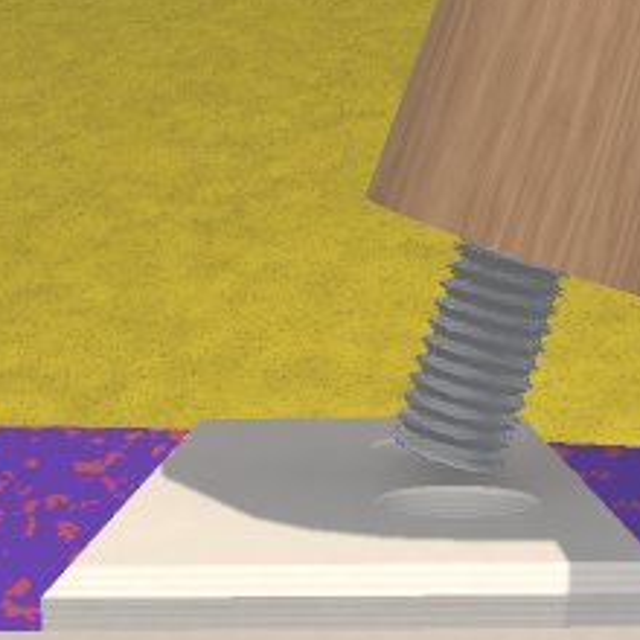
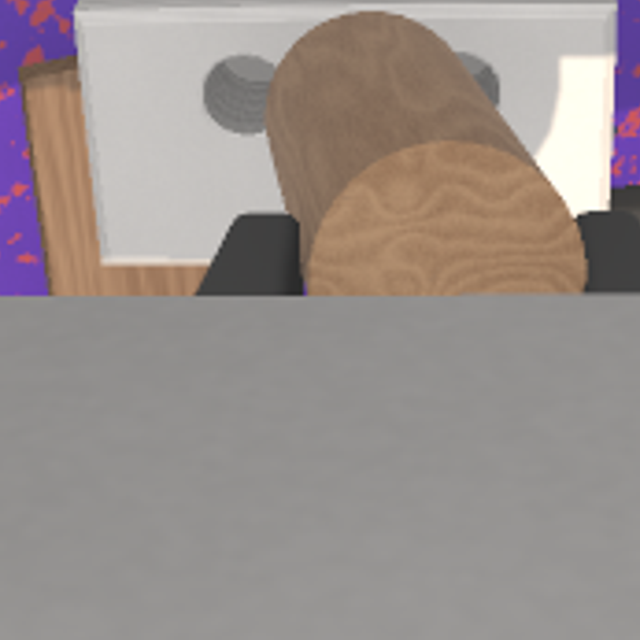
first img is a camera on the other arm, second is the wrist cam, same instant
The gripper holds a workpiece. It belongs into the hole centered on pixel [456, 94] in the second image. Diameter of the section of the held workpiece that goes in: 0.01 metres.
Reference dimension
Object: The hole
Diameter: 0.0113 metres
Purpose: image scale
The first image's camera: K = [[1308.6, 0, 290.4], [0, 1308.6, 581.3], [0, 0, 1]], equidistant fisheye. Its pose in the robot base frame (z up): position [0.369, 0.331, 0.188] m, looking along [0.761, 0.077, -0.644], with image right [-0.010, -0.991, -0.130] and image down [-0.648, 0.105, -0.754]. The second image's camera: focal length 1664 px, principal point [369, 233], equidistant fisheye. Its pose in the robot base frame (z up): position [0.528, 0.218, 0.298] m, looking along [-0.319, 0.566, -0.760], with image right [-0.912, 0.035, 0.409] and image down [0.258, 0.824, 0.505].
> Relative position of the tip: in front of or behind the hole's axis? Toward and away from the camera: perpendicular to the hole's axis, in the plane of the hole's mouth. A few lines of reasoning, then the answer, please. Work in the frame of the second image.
The second image: tip at [363, 101], hole at [456, 94]
The first image: tip at [445, 453], hole at [456, 500]
Let g be the gap along the axis, d the offset away from the second image's camera, and s the offset to the right in the second image
s ≈ -12.1 mm
In the second image it looks 0.5 mm out along the axis: 0.41 g + 0.91 d + 0.06 s = 0.5
In the first image it looks 3.9 mm out along the axis: 0.98 g - 0.19 s = 3.9
Solving: g = 1.6 mm, d = 0.6 mm
Final answer: Behind
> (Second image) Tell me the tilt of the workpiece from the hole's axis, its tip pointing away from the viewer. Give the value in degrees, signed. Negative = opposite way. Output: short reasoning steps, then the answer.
If it were straight, the workpiece would be seen about 24° from end-on
It's seen about 6° from end-on
Its tail end leans 24 - 6 = 18° toward the viewer, so its tip points away from the viewer
Final answer: 18
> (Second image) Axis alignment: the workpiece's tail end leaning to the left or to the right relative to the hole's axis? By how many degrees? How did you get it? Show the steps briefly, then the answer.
Tip at [363, 101]
50 mm back along its center line: [387, 152]
If it were straight, that would be at [343, 301]
The difference has a component of 39.5 px to the right
At about 9.89 px/mm, that's 39.5 / 9.89 = 4.0 mm
Its tail end leans asin(4.0 / 50) = 5° that way, so its tip points to the left
Final answer: 5° right
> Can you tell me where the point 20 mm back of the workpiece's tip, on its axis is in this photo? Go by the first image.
[525, 221]
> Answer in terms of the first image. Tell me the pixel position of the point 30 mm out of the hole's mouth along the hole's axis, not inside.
[453, 85]
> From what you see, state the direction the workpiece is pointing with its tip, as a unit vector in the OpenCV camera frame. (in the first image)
[-0.29, 0.89, 0.35]
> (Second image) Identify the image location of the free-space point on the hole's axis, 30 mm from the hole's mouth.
[459, 202]
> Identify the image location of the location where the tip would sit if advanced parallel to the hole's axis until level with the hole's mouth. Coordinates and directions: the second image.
[363, 96]
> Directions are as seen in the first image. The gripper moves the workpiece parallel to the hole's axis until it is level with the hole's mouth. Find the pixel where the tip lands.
[445, 472]
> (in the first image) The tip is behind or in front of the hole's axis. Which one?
Behind
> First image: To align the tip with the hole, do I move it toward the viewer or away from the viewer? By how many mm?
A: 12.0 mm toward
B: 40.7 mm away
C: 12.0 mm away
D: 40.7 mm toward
A
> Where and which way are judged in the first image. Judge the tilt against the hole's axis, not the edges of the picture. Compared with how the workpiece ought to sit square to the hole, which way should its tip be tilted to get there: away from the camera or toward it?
Toward it
